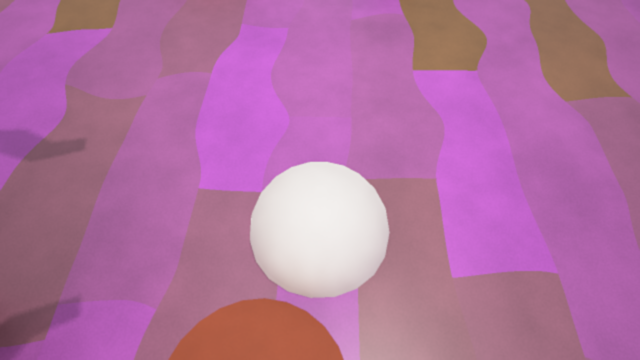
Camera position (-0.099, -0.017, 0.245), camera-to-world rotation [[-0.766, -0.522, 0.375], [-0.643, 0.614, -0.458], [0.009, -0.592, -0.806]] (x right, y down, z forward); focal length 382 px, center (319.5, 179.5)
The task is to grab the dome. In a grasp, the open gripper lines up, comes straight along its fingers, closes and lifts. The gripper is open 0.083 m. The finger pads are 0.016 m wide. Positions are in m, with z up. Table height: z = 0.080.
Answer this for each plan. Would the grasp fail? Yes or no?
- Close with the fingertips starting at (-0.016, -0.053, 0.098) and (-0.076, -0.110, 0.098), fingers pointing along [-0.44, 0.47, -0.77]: No
